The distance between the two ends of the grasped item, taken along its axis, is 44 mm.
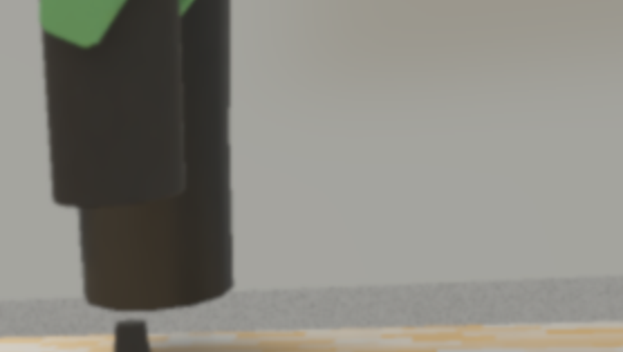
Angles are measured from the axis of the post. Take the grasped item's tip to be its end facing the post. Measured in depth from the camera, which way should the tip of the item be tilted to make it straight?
Toward the camera
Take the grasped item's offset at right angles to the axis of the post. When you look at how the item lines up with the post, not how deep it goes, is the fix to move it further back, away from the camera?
No
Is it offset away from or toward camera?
Away
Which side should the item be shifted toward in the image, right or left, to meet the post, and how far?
Right, 0.9 mm
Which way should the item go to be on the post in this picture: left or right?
right
